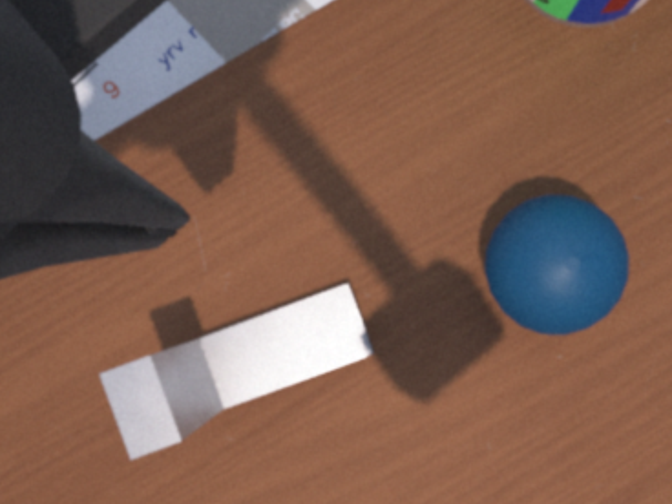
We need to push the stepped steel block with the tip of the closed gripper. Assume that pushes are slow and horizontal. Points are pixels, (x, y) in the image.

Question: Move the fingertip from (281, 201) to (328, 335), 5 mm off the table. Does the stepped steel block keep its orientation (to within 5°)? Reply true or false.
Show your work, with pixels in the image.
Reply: In the image, it goes mostly down.
The center of mass is at (215, 373). Projected to the push's height, it's at (227, 367).
The push's line passes right of the center of mass.
Pushing down, right of the center of mass, turns it clockwise.
Answer: false
